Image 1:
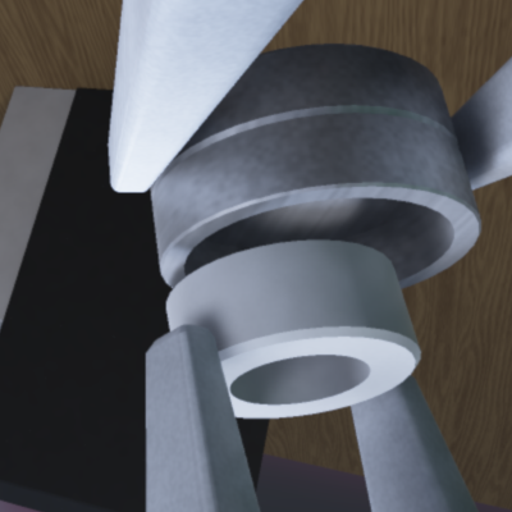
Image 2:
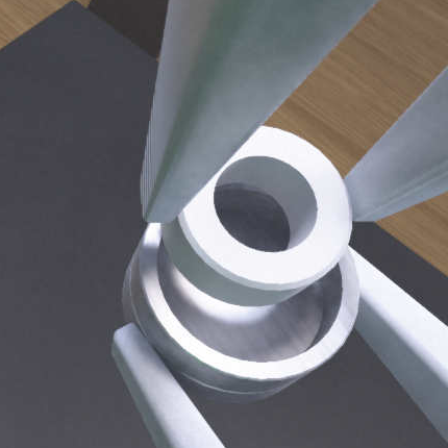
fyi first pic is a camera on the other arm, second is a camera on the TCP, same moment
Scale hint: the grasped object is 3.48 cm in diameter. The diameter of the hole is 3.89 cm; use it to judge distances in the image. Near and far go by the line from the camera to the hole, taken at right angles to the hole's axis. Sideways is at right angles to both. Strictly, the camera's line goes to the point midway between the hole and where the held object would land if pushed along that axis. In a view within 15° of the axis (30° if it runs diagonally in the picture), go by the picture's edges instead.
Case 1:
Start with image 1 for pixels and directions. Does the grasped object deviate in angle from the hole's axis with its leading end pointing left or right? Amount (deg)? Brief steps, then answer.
Leading end at [277, 293]
10 mm back along its center line: [292, 352]
If it were straight, that would be at [288, 354]
The difference has a component of 3.7 px right
At about 6.86 px/mm, that's 3.7 / 6.86 = 0.5 mm
Its tail end leans asin(0.5 / 10) = 3° that way, so its leading end points left
Final answer: 3° left

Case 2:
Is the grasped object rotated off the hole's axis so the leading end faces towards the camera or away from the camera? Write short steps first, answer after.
If it were straight, the grasped object would be seen about 69° from end-on
It's seen about 66° from end-on
Its tail end leans 69 - 66 = 3° towards the camera, so its leading end points away from the camera
Final answer: away

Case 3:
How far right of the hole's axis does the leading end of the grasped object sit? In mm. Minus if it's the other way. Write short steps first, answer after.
Leading end at [277, 293], hole at [314, 256]
Gap along the axis ≈ 2.6 mm
Pushed straight in, it lands at [274, 278]
Its miss has a component of 42.9 px left
Scale that way ≈ 6.78 px/mm
Offset = 42.9 / 6.78 = 6.3 mm
Final answer: -6.3

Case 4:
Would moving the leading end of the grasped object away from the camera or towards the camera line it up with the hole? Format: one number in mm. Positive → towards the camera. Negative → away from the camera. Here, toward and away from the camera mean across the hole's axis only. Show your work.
Image 1: leading end at [277, 293], hole at [314, 256]
Image 2: leading end at [242, 227], hole at [248, 271]
Let g be the gap along the axis, d the offset away from image 1's camera, and s the offset to the right in image 1
s ≈ -6.3 mm
In image 1 it looks 4.9 mm out along the axis: 0.92 g + 0.38 d + 0.01 s = 4.9
In image 2 it looks -7.0 mm across the axis (right is positive): -1.0 d + 0.06 s = -7.0
Solving: g = 2.7 mm, d = 6.6 mm
Final answer: 6.6
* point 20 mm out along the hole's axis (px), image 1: [340, 385]
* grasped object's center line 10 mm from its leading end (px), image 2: [257, 210]
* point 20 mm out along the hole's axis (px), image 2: [281, 234]
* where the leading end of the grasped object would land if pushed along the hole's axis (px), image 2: [238, 231]

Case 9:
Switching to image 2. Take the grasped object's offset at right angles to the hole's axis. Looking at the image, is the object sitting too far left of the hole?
Yes

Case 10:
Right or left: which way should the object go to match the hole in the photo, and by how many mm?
Right, 0.9 mm
